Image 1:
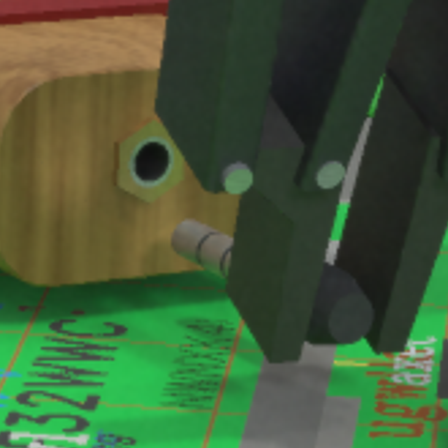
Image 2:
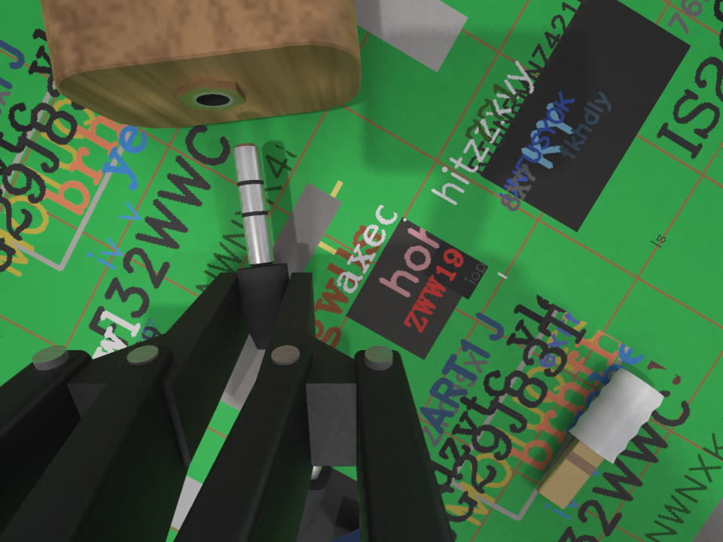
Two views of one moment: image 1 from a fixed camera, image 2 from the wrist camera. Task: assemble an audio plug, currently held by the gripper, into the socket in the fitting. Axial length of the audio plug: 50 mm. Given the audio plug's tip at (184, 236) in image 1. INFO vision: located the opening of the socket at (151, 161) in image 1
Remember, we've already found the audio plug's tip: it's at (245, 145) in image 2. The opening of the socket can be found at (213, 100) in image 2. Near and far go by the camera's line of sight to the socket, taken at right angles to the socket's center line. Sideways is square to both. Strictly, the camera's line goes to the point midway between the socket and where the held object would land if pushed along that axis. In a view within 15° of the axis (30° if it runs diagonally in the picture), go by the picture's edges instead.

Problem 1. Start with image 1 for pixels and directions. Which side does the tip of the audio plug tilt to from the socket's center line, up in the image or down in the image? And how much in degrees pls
0°
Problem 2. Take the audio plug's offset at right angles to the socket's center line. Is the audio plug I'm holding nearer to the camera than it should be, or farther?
It's farther than it should be.
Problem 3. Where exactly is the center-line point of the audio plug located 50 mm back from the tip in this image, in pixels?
(350, 318)
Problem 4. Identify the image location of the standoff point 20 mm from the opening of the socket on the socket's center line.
(213, 191)
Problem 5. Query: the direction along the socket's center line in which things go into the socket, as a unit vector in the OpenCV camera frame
[-0.53, -0.20, 0.83]
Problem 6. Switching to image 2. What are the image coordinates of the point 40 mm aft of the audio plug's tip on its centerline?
(267, 305)
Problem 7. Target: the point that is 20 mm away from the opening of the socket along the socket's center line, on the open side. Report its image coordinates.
(226, 193)
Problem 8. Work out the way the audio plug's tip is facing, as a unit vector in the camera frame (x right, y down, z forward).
[-0.12, -0.99, -0.08]
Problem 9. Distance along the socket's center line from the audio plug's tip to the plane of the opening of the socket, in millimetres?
7.3 mm
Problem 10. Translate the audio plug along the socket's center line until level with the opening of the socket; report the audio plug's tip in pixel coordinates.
(241, 114)
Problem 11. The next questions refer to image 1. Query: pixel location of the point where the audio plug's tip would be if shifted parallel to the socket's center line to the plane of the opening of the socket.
(162, 225)
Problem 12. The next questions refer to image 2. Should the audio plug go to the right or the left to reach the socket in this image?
The left
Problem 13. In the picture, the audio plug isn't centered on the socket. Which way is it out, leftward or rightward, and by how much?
Rightward, 5.7 mm
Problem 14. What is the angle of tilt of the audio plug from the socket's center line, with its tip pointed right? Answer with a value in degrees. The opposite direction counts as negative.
0
